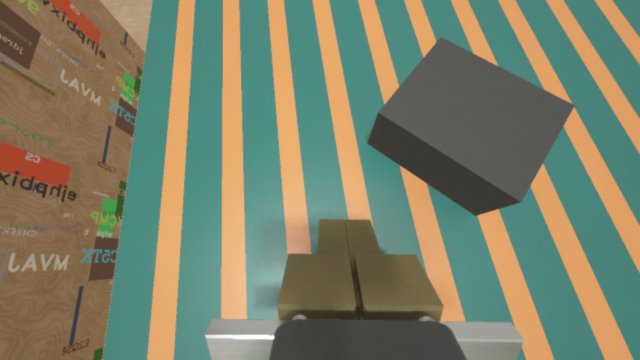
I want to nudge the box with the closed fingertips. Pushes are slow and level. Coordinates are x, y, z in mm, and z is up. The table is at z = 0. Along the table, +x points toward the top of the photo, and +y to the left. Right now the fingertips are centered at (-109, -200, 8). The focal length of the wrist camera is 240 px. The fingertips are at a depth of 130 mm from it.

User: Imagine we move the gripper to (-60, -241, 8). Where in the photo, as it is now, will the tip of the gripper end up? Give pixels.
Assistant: (409, 143)

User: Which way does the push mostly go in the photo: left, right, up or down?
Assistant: up

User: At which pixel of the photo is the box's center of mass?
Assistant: (458, 126)

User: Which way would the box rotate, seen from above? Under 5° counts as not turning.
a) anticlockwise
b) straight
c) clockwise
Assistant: c
